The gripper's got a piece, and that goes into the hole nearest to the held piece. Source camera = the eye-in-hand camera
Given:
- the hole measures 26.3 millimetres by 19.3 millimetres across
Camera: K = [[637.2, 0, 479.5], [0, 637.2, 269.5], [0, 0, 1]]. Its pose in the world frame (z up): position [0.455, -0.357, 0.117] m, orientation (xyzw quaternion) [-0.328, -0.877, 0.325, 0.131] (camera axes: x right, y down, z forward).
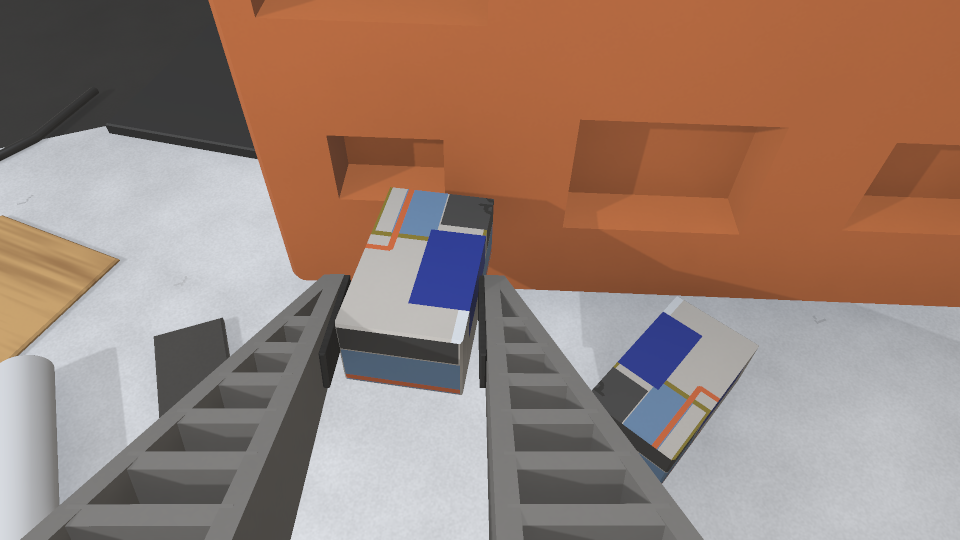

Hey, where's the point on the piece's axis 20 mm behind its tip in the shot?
[424, 280]
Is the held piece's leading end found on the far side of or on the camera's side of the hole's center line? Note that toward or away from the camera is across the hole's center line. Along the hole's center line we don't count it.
Far side
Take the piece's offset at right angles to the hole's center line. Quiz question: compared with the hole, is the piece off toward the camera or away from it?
Away from it
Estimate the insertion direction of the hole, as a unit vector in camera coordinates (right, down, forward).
[0.04, -0.75, 0.66]
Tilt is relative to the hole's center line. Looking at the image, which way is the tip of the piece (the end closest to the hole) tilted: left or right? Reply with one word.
right
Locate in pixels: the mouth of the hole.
[388, 171]
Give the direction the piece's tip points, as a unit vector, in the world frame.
[-0.76, -0.64, -0.07]
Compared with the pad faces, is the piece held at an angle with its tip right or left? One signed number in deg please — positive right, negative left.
+9
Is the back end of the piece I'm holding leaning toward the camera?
Yes.
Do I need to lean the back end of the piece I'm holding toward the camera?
No.
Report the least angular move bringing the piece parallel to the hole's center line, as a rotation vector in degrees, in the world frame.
[-3, 3, 6]
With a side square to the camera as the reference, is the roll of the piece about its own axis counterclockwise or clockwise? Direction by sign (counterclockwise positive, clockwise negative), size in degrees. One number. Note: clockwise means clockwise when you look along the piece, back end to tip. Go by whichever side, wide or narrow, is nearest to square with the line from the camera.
+14
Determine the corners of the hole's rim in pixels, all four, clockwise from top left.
[326, 135], [443, 139], [445, 203], [339, 199]
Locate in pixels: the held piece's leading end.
[442, 220]
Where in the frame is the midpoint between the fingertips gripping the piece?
[415, 290]
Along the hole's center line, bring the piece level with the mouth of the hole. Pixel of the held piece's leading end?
[445, 197]
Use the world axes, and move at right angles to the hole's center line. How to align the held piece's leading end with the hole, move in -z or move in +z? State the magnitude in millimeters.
7.7 mm +z
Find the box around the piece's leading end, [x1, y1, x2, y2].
[392, 187, 492, 250]
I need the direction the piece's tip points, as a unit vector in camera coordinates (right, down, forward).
[0.15, -0.69, 0.70]
